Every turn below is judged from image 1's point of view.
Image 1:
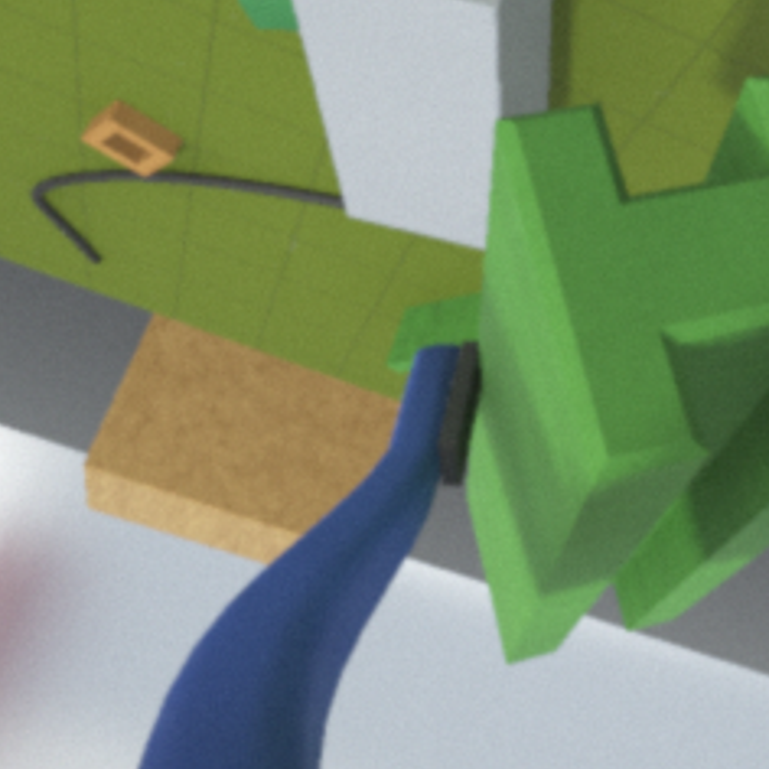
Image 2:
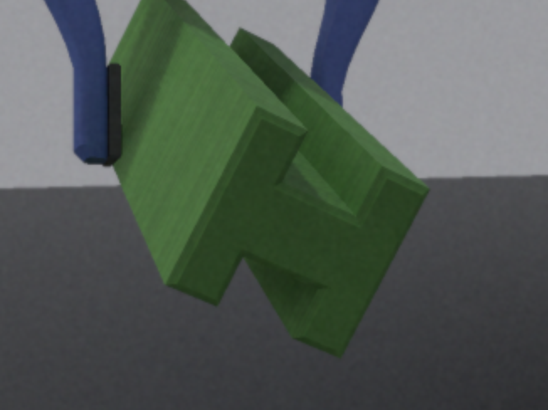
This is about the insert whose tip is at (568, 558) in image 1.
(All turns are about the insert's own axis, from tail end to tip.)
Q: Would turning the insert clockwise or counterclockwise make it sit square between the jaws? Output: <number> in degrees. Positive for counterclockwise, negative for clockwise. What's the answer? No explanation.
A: -17.9

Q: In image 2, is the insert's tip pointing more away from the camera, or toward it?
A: toward
